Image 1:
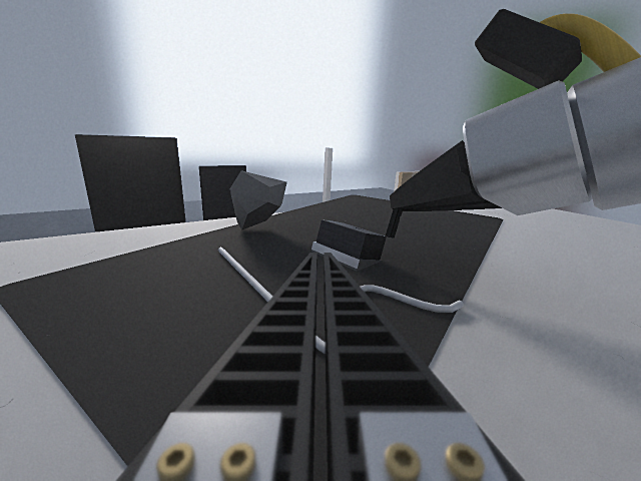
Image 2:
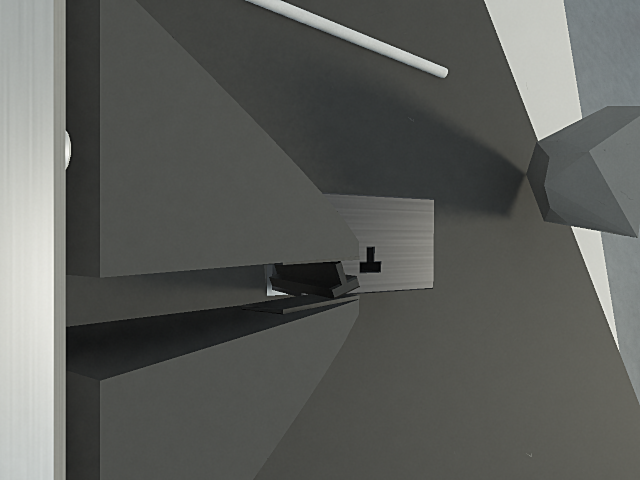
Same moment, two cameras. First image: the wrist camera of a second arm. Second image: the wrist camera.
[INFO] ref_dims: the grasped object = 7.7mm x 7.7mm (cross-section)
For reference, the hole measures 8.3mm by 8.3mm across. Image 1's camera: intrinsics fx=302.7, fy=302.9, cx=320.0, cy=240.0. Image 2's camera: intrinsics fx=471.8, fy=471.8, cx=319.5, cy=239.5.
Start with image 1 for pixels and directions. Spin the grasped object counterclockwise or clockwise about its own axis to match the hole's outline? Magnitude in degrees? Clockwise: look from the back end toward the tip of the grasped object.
clockwise, 20°
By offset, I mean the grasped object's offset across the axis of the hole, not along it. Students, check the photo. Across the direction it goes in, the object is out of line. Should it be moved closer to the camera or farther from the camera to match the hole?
Farther
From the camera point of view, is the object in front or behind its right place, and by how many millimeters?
In front, 17 mm
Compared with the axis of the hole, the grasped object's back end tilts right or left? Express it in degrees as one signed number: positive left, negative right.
-1
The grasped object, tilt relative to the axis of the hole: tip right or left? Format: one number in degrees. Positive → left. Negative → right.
1
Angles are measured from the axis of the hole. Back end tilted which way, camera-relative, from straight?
Toward the camera.
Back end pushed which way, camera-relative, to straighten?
Away from the camera.
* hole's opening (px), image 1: (357, 228)
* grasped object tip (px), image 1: (389, 237)
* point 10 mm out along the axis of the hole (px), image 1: (360, 218)
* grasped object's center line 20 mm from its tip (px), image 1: (395, 215)
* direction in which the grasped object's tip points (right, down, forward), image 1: [-0.25, 0.95, 0.17]
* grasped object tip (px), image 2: (278, 268)
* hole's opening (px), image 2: (370, 259)
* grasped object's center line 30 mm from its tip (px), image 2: (326, 275)
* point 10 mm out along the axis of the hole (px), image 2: (389, 261)
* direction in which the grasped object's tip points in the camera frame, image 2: [-0.46, 0.00, 0.89]
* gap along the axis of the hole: 1 mm
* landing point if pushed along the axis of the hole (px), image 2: (277, 268)
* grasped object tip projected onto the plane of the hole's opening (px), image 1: (388, 237)
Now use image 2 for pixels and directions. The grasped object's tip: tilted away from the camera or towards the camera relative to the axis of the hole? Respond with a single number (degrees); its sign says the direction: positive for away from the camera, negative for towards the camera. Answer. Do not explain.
2
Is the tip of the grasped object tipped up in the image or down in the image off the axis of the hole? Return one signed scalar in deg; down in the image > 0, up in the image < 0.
1
